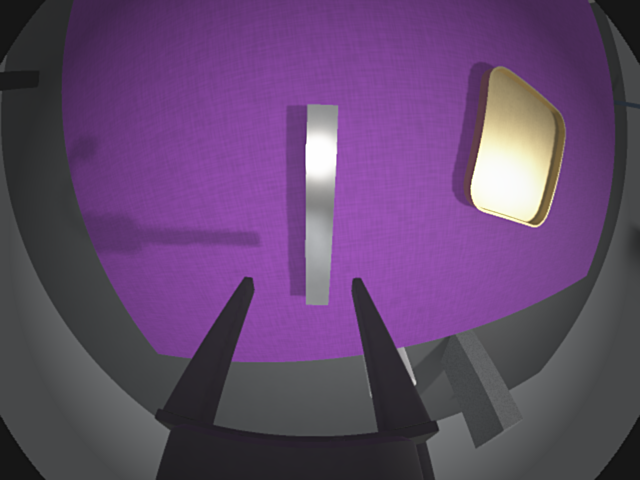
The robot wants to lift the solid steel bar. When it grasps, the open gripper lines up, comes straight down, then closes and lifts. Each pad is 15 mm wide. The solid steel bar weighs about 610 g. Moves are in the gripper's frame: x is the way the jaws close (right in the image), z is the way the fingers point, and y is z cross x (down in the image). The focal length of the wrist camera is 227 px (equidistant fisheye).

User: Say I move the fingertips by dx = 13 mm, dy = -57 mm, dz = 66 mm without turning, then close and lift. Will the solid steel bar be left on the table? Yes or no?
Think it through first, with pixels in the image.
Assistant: Open fingertips: (279, 189) and (359, 190)
Their height above the table: 6 mm
Way in: clear.
The fingers overlap it by 9 mm from their tips.
Width at the pads: 24 mm
Once gripped, the pads press on it head-on.
Weight: about 610 g
Center of mass: (319, 216), 26 mm horizontally from the middle of where it's gripped
The pads can hold that.
Answer: No

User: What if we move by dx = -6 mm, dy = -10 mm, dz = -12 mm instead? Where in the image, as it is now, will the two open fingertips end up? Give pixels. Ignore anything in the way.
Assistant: (240, 281) and (347, 283)

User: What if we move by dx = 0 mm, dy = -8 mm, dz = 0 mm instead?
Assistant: (252, 274) and (352, 275)

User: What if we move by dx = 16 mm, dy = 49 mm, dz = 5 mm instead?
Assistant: (280, 324) and (363, 324)

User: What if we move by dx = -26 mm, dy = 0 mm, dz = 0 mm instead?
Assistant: (222, 282) and (317, 285)
